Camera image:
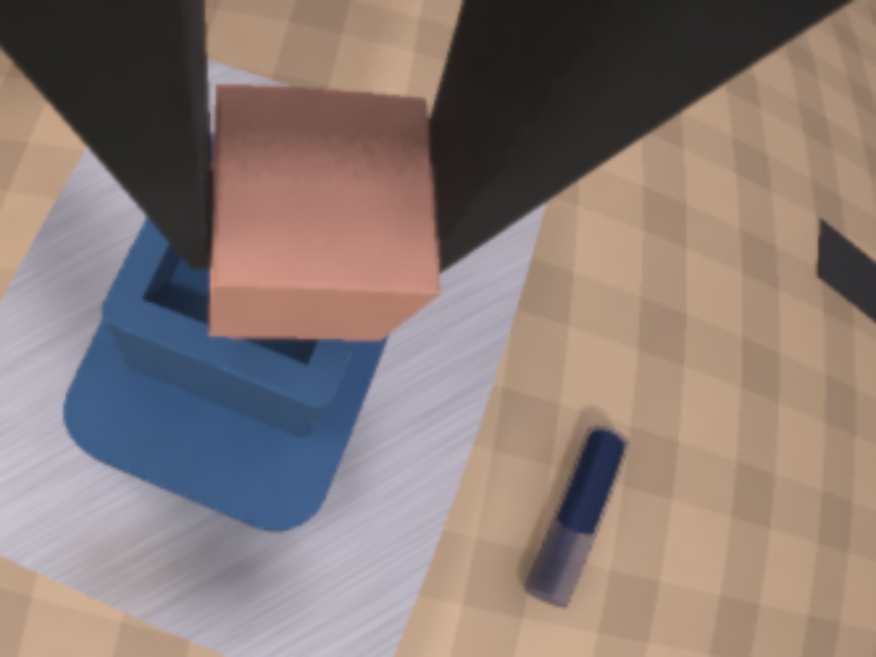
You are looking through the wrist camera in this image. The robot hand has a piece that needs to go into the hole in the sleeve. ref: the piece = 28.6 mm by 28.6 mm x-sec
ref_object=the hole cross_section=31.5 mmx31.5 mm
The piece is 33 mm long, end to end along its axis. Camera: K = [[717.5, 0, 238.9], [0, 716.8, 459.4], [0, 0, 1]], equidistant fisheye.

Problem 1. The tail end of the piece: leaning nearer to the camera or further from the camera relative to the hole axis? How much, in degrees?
7° nearer
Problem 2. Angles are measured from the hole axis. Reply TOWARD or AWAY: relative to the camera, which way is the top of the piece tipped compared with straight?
TOWARD
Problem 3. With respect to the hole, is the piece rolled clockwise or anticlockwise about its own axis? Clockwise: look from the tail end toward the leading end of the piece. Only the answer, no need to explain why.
Anticlockwise
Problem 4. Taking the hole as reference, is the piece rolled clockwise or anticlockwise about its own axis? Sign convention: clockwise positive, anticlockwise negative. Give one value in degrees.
-23
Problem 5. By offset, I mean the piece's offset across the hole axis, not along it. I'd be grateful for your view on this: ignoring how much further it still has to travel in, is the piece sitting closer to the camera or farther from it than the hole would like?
closer
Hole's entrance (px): (257, 256)
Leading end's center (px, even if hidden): (294, 257)
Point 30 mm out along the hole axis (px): (266, 168)
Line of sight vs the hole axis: 25°
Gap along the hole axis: 6.7 mm
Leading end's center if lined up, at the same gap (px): (259, 239)
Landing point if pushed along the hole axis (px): (291, 273)
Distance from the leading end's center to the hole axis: 6.8 mm
